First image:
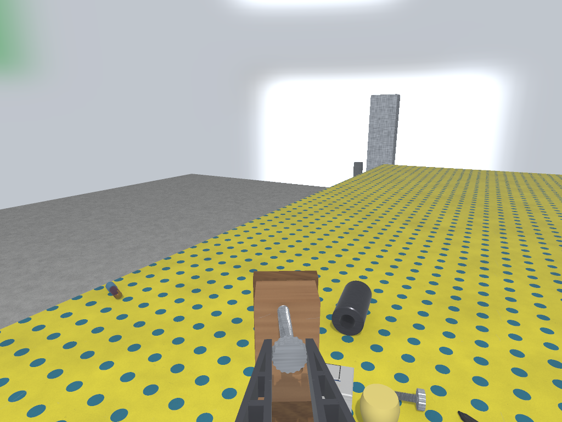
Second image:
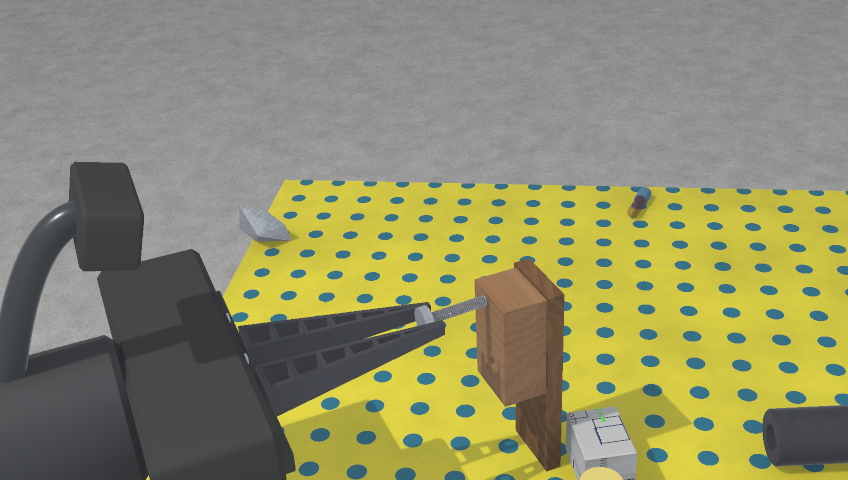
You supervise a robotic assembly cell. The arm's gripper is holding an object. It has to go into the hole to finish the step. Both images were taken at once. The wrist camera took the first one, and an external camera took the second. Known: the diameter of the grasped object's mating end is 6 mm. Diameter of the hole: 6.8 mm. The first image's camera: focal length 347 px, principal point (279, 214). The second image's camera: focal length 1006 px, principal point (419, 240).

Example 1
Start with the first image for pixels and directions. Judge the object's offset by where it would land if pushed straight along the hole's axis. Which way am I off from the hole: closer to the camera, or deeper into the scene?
Closer to the camera.

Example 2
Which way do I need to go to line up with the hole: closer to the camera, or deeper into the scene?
Deeper into the scene.

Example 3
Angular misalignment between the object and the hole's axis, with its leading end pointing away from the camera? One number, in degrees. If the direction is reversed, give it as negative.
0

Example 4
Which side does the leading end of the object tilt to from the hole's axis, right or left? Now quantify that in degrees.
3° left

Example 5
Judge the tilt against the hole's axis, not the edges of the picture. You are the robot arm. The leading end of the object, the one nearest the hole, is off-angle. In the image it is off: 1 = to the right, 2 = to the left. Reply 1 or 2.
2

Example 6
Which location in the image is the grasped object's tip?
(283, 310)

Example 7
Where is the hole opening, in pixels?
(296, 369)

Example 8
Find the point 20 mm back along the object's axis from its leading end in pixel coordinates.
(286, 334)

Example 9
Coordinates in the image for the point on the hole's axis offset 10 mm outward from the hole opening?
(297, 383)

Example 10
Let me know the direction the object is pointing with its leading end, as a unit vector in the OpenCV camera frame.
[-0.06, -0.27, 0.96]

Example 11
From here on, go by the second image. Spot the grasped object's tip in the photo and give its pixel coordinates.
(484, 300)

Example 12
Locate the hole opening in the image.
(492, 362)

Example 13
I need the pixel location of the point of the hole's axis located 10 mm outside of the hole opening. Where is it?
(475, 368)

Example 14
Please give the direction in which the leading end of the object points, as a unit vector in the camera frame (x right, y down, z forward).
[0.90, -0.27, 0.34]

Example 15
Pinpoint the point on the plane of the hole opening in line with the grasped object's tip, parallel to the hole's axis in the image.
(485, 300)

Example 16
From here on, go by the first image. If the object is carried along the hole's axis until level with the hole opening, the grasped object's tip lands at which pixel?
(283, 309)

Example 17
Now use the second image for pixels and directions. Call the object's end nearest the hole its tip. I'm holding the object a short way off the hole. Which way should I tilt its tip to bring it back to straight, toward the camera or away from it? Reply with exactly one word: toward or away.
toward

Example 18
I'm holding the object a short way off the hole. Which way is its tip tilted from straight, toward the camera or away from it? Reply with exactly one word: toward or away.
away
